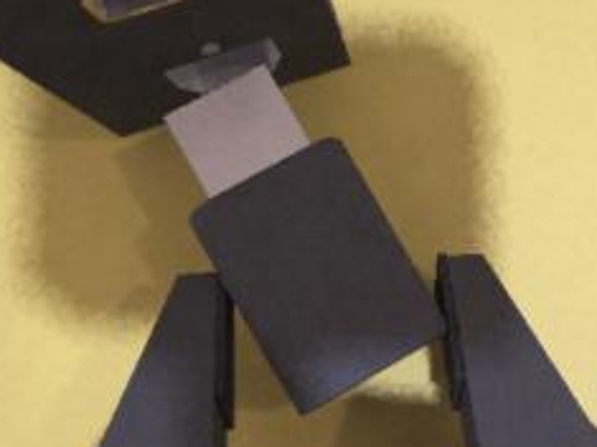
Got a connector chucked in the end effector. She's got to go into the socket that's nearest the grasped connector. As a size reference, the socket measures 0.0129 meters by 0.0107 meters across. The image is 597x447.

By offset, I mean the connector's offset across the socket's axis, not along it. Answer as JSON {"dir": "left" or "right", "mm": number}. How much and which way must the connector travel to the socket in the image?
{"dir": "right", "mm": 2.1}
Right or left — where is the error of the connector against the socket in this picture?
Left
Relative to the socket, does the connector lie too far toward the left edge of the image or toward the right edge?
It lies too far toward the left edge.
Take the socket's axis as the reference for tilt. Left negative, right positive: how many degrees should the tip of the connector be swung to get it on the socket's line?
13°
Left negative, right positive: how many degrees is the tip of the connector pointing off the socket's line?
-13°
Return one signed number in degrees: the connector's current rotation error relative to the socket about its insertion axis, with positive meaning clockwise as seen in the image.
7
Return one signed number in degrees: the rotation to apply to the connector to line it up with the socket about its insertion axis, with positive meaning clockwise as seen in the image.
-7
